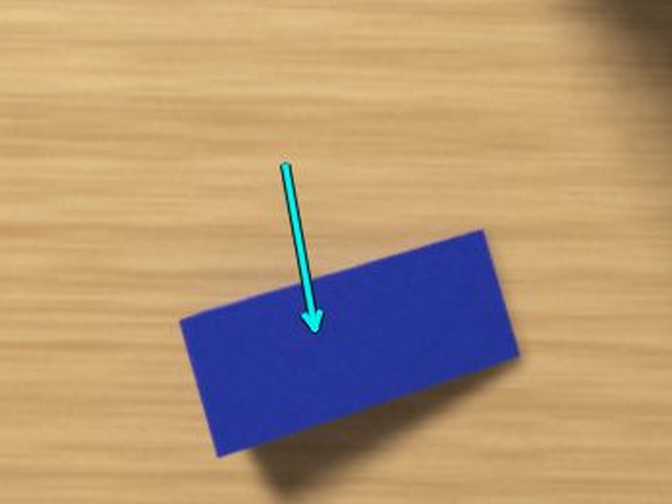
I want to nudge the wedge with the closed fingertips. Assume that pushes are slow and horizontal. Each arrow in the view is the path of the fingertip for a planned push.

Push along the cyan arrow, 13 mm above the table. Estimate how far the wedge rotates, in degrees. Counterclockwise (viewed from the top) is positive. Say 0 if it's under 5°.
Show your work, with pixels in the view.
The push goes from (285, 165) to (314, 328).
In the view, it goes mostly down.
The center of mass is at (318, 347).
The push's line passes through the center of mass.
Pushing down, through the center of mass, slides it with almost no turn.
Answer: 0
